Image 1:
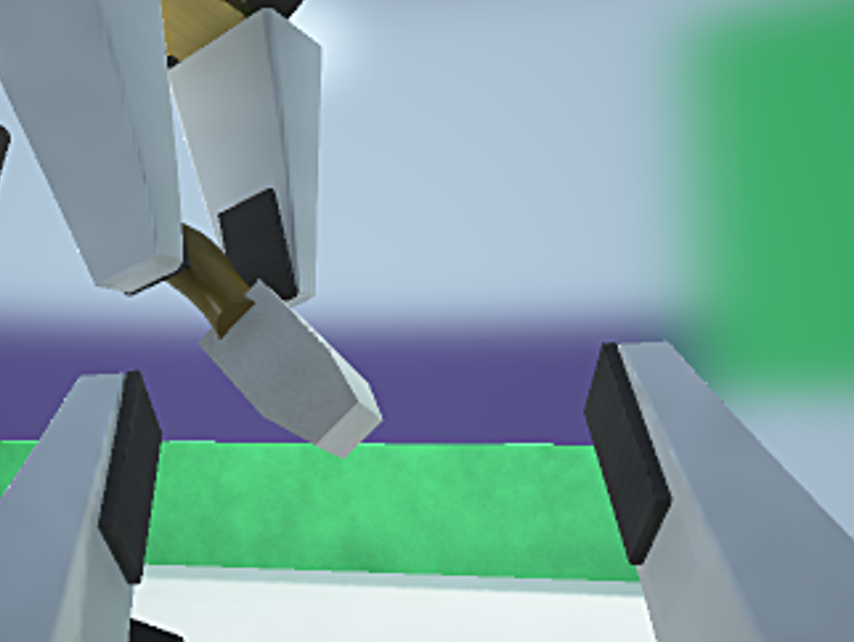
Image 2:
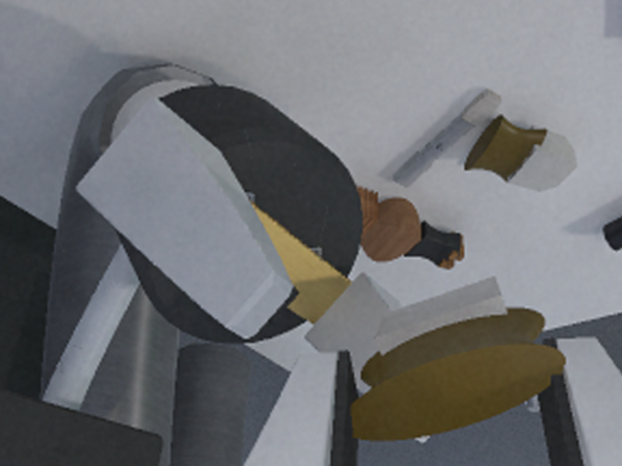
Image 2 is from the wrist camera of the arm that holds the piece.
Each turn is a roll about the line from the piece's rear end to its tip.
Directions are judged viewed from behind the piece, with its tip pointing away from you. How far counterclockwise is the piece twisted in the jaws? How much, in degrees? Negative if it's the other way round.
16

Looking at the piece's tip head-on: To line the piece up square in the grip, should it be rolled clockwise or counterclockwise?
counterclockwise

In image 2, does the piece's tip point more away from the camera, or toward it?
away
